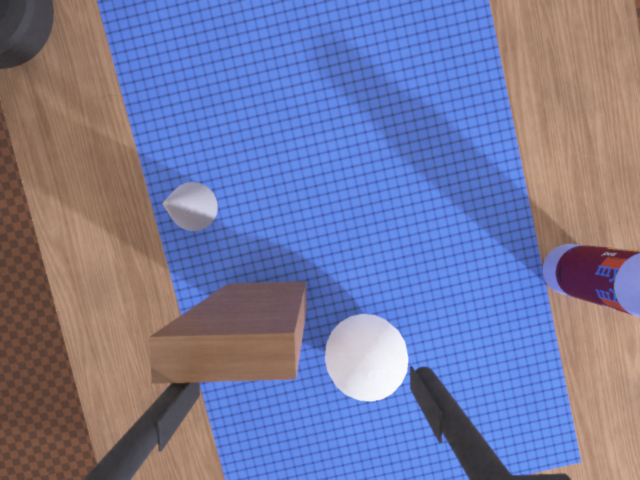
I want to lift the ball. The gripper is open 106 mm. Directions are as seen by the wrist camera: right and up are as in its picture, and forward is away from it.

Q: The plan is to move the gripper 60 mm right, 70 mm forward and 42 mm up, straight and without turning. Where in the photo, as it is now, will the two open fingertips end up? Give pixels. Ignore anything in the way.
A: [319, 282] and [466, 278]

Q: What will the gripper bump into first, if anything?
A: The tall block

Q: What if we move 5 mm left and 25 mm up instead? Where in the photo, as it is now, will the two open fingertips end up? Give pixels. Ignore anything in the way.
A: [189, 334] and [399, 327]

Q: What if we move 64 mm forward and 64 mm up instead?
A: [233, 252] and [384, 248]
